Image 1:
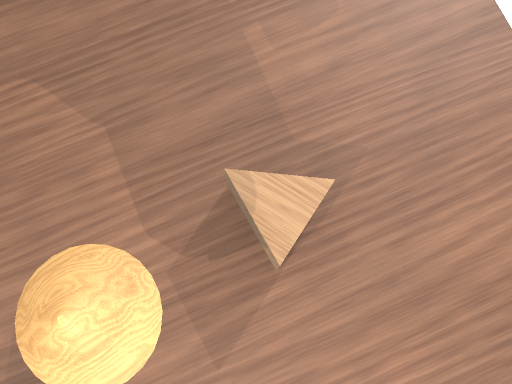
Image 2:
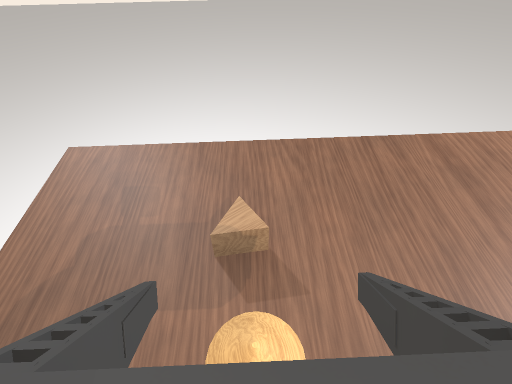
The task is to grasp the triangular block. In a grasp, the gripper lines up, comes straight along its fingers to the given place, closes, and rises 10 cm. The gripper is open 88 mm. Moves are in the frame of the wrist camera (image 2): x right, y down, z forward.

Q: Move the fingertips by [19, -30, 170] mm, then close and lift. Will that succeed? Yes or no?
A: No

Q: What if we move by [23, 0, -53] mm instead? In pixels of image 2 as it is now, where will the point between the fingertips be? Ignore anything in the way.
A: [347, 359]

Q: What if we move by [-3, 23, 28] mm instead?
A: [253, 315]

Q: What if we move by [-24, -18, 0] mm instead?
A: [204, 250]

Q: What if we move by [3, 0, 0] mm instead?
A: [264, 290]
